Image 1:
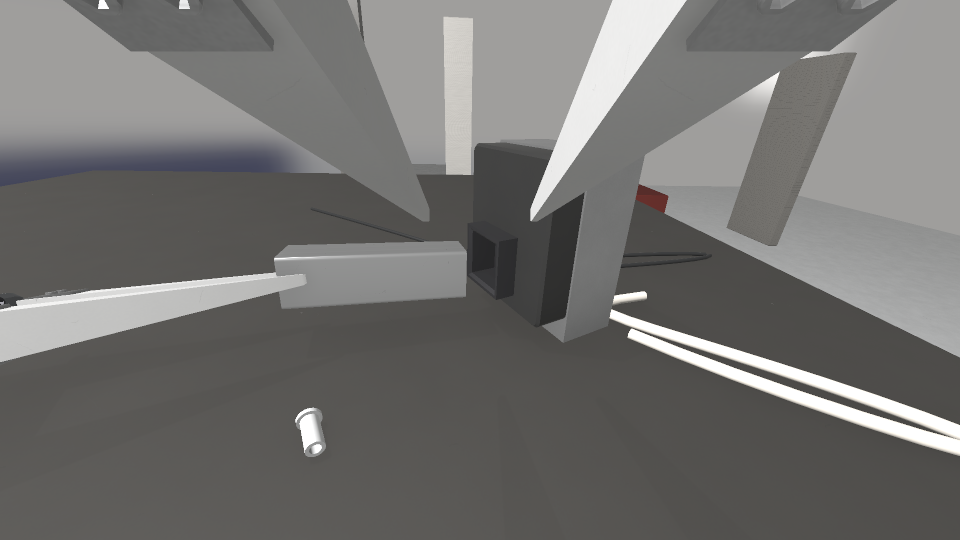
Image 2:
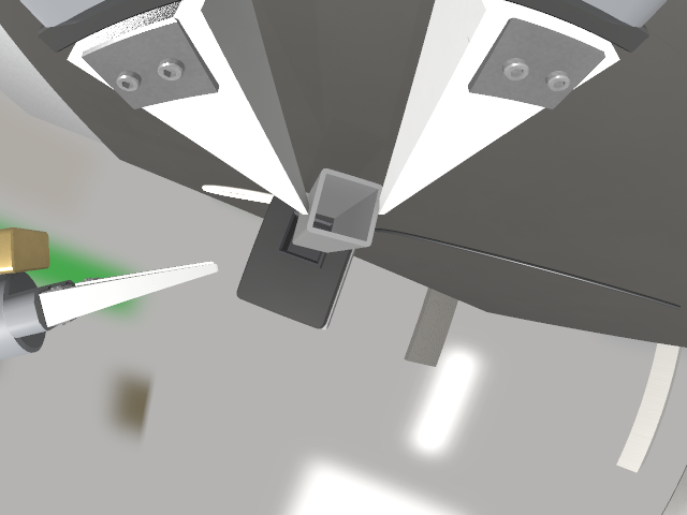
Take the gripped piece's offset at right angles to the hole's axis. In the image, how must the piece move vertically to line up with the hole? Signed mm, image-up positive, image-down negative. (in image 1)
+2.2 mm
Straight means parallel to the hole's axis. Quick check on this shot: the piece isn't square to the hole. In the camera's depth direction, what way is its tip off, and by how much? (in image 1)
Toward the camera, 13°
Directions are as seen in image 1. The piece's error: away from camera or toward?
Away from the camera.
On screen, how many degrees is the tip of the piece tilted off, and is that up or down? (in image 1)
9°, down
